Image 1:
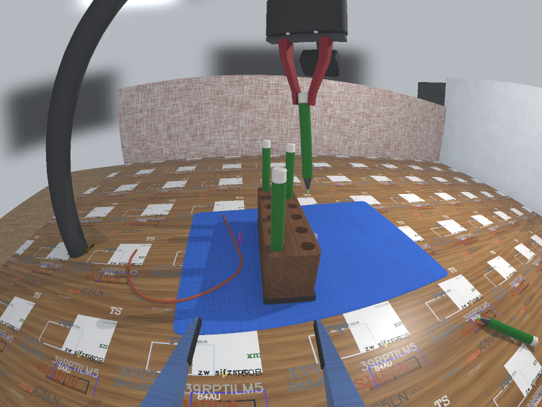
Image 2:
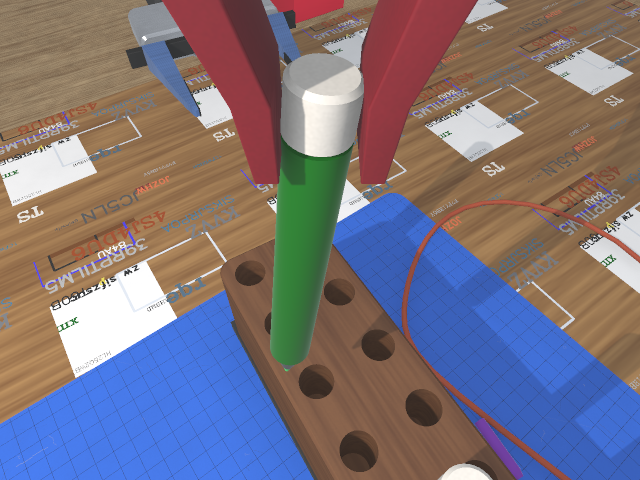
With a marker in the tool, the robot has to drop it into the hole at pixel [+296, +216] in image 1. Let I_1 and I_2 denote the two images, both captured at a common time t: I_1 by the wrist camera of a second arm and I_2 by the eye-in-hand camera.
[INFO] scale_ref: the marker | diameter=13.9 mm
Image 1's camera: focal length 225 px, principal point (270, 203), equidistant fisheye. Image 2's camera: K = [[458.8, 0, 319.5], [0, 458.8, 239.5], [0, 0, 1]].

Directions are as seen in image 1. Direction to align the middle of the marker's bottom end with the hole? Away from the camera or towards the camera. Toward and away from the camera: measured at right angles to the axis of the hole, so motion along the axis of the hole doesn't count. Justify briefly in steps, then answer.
Image 1: leading end at (307, 192), hole at (296, 216)
Image 2: leading end at (286, 369), hole at (316, 381)
Let g be the gap along the axis, d the offset away from image 1's camera, and s the offset to the right in image 1
s ≈ 13.1 mm
In image 1 it looks 32.8 mm out along the axis: 0.88 g + 0.47 d - 0.01 s = 32.8
In image 2 it looks 4.6 mm out along the axis: 0.35 g - 0.9 d - 0.26 s = 4.6
Solving: g = 34.9 mm, d = 4.7 mm
So: Towards
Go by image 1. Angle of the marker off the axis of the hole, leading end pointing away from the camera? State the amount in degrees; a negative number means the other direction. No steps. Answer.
-2
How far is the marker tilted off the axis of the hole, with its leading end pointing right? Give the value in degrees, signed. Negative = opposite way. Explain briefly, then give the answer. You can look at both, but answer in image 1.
Leading end at (307, 192)
50 mm back along its center line: (306, 155)
If it were straight, that would be at (310, 156)
The difference has a component of 3.9 px left
At about 0.79 px/mm, that's 3.9 / 0.79 = 4.9 mm
Its upper end leans asin(4.9 / 50) = 6° that way, so its leading end points right
So: 6
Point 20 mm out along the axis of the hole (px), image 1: (297, 203)
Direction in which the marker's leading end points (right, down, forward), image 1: [0.08, 0.93, 0.37]
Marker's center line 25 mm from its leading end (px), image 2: (290, 342)
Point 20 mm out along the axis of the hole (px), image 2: (316, 364)
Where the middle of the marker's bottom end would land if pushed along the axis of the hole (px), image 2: (291, 399)
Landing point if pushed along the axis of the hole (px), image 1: (305, 216)
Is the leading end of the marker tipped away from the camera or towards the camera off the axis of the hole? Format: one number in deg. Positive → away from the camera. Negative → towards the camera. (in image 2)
1
